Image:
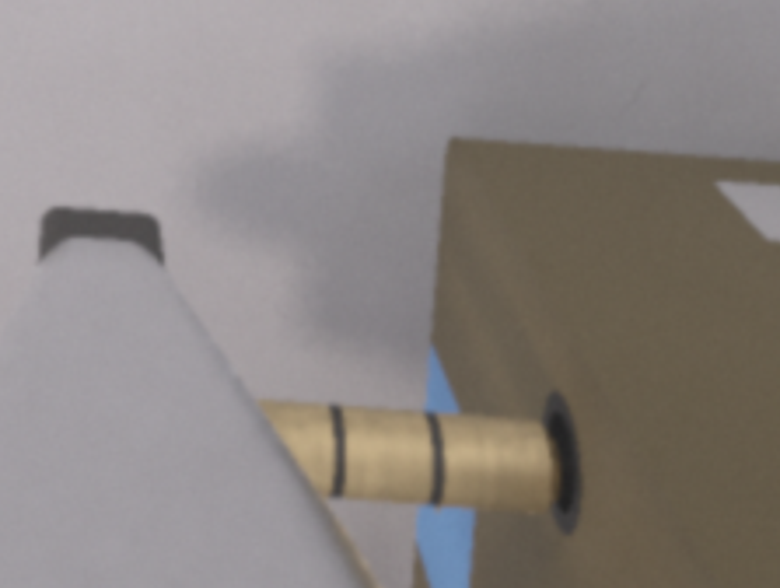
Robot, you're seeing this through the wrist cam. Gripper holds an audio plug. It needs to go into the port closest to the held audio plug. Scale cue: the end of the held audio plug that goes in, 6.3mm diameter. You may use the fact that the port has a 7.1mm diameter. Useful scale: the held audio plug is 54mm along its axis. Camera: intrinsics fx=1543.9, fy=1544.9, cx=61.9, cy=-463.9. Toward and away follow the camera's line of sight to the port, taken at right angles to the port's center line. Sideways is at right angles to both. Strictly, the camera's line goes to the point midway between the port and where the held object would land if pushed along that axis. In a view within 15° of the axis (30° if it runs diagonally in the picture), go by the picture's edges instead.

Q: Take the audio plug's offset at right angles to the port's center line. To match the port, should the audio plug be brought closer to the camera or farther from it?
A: Farther
